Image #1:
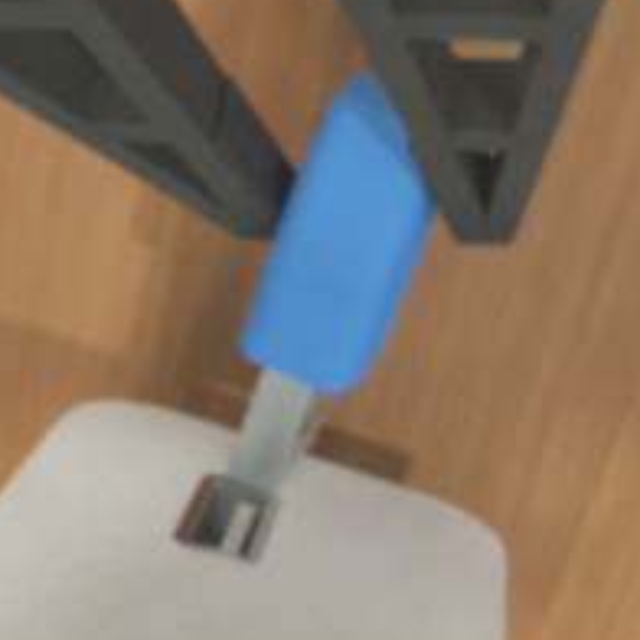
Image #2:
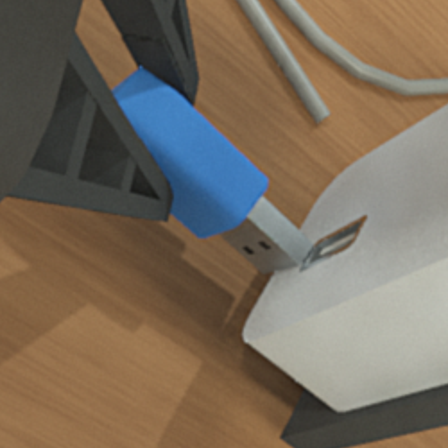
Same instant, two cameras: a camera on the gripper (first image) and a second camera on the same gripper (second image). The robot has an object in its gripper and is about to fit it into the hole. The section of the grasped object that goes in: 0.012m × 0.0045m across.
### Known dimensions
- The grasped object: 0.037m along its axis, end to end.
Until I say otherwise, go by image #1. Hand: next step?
Swing the object's rear end 3.7° further from the camera, pivoting on its tip. Twist it 8.4° anticlockwise, as seen from its rear end. Move the object 1.4 mm to the left and 12.5 mm nearer to the camera. Then slide it straight in.
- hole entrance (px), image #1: [230, 517]
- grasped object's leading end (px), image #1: [269, 459]
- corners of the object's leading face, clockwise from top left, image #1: [267, 426], [312, 444], [272, 495], [223, 475]
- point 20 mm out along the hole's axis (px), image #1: [307, 310]
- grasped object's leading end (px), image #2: [288, 260]
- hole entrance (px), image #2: [332, 244]
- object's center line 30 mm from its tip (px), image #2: [146, 130]
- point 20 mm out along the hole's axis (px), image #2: [231, 156]
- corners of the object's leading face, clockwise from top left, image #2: [277, 255], [315, 244], [301, 265], [263, 275]
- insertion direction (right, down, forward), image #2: [0.69, 0.62, 0.38]
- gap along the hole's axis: 0.5 mm
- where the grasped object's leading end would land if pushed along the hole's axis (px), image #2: [291, 262]
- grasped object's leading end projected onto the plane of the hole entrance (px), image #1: [267, 464]
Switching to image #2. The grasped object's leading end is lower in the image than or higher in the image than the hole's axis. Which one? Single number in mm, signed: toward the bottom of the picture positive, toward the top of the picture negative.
6.4
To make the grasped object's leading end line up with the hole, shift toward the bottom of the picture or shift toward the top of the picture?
up
